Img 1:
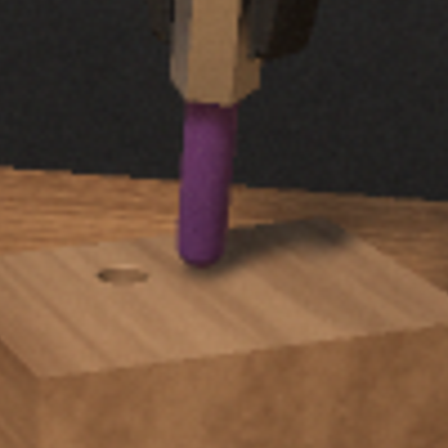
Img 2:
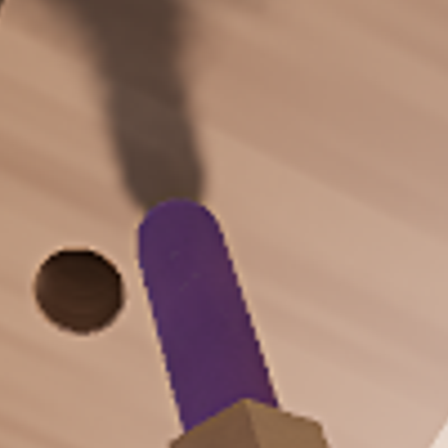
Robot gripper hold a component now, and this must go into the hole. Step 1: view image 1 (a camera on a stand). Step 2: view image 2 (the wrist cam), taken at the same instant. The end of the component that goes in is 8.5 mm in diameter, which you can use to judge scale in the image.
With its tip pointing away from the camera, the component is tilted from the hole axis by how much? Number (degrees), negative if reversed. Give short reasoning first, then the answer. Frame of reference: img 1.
If it were straight, the component would be seen about 71° from end-on
It's seen about 53° from end-on
Its back end leans 71 - 53 = 18° towards the camera, so its tip points away from the camera
=> 18
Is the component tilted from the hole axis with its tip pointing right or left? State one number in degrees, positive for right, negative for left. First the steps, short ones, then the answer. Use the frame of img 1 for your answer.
Tip at (199, 262)
30 mm back along its center line: (211, 114)
If it were straight, that would be at (205, 91)
The difference has a component of 5.6 px right
At about 6.11 px/mm, that's 5.6 / 6.11 = 0.9 mm
Its back end leans asin(0.9 / 30) = 2° that way, so its tip points left
=> -2
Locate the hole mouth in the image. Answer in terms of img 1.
(123, 274)
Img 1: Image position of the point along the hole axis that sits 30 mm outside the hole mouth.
(126, 104)
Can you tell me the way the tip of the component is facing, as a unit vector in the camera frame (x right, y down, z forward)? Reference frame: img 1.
[0.01, 0.74, 0.68]
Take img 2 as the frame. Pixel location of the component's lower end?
(172, 219)
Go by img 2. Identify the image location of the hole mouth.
(78, 291)
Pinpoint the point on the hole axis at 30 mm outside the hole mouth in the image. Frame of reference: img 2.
(39, 433)
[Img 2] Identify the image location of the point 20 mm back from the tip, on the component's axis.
(209, 345)
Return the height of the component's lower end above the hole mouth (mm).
2.3
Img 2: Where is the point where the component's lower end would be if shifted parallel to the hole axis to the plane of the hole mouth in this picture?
(174, 211)
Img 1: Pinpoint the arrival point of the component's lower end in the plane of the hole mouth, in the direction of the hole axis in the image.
(199, 275)
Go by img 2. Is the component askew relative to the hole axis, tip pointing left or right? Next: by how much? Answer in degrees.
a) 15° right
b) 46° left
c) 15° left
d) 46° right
c
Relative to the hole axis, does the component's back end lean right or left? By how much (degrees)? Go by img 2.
15° right
